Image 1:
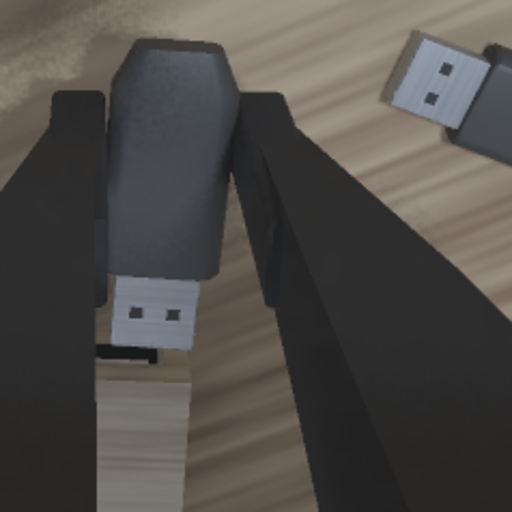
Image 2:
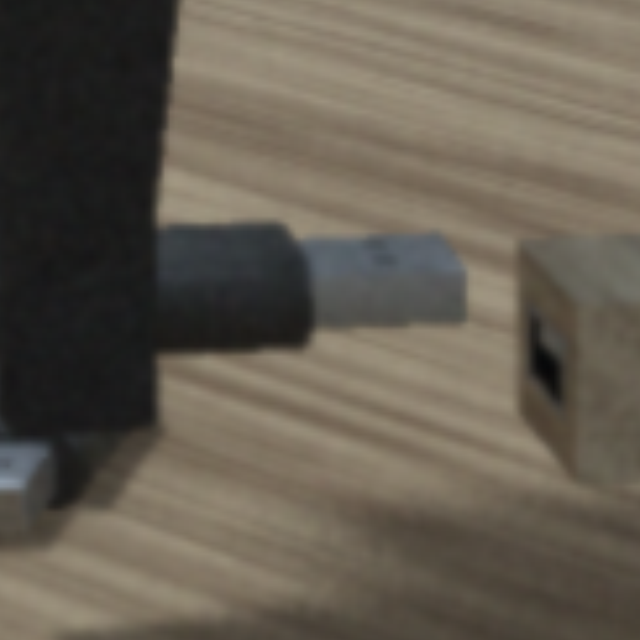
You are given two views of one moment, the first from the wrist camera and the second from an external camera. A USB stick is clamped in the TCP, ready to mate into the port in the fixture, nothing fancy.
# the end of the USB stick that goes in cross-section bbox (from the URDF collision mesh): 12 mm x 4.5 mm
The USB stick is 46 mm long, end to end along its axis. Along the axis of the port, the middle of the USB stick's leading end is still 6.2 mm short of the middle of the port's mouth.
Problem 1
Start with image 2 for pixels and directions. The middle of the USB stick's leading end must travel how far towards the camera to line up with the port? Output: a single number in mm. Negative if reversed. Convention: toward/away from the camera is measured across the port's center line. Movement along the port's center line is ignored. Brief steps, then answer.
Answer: Image 2: leading end at (454,277), port at (547,360)
Image 1: leading end at (150,340), port at (116,353)
Let g be the gap along the axis, d the offset away from image 2's camera, and s the offset downward in image 2
s ≈ -6.8 mm
In image 2 it looks 6.7 mm out along the axis: 0.98 g + 0.21 d = 6.7
In image 1 it looks 4.8 mm across the axis (right is positive): 0.96 d - 0.3 s = 4.8
Solving: g = 6.2 mm, d = 2.9 mm
So: 2.9
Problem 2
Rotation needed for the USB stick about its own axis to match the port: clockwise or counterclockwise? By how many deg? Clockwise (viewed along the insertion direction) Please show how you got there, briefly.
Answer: Across its leading end, its midline runs from (454,249) to (454,305)
Matched to the port, that would run from (454,249) to (454,305)
So it's rolled about 0°
So: 0°
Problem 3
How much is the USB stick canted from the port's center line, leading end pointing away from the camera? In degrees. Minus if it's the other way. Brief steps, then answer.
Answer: If it were straight, the USB stick would be seen about 79° from end-on
It's seen about 81° from end-on
Its rear end leans 81 - 79 = 2° farther from the camera, so its leading end points closer to the camera
So: -2
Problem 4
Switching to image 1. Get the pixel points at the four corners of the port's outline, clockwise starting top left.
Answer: (75,343), (157,346), (158,364), (75,361)
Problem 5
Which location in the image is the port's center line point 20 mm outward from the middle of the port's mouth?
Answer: (122,235)
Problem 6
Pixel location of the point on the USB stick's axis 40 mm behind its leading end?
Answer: (175,84)
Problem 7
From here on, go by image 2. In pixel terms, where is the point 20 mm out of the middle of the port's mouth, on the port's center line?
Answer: (287,374)
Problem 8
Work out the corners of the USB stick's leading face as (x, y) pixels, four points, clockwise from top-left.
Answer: (441,231), (467,267), (468,324), (442,287)
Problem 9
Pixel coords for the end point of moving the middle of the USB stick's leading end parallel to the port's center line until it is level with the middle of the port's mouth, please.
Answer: (534,273)
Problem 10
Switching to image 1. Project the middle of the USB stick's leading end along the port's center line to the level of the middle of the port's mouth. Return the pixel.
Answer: (148,376)
